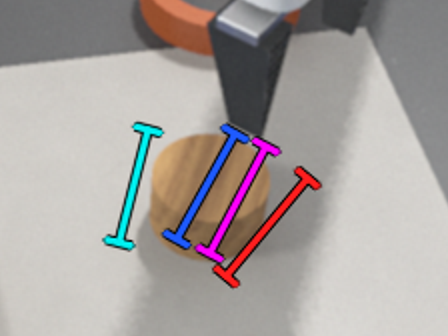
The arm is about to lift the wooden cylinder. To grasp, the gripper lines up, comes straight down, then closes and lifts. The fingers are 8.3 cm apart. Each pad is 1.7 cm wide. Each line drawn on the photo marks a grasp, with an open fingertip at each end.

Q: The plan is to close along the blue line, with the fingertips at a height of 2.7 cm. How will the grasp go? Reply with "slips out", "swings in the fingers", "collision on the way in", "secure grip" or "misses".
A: secure grip
